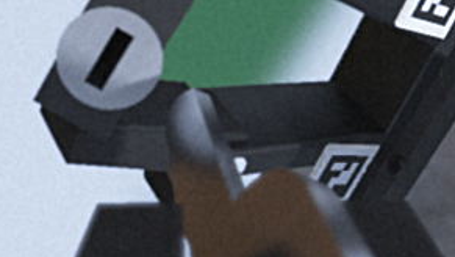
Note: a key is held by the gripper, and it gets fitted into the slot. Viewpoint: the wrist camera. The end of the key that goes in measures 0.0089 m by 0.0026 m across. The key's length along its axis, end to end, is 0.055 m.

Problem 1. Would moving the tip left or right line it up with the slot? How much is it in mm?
left, 10.9 mm
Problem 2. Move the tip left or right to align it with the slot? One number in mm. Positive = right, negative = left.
-10.9
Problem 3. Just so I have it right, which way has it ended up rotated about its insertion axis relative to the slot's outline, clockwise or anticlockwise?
Anticlockwise
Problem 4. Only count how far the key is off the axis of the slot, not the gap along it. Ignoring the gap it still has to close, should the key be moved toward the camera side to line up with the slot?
Yes
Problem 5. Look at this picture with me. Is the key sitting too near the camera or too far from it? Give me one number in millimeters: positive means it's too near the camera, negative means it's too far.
-4.2 mm
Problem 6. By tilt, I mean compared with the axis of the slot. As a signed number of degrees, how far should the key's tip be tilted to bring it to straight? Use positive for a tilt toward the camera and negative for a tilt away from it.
-6°
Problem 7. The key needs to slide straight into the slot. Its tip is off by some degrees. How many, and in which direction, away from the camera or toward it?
6 degrees, toward the camera.
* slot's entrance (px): (109, 59)
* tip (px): (180, 107)
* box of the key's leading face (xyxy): [168, 96, 193, 118]
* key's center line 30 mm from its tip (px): (225, 253)
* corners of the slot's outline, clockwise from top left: (116, 26), (135, 37), (101, 91), (83, 81)
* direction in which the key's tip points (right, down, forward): [-0.16, -0.57, 0.81]
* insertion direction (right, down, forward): [-0.01, -0.46, 0.89]
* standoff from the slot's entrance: 3.0 mm
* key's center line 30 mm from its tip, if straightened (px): (179, 222)
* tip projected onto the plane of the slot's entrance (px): (181, 99)
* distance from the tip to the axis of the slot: 11.7 mm
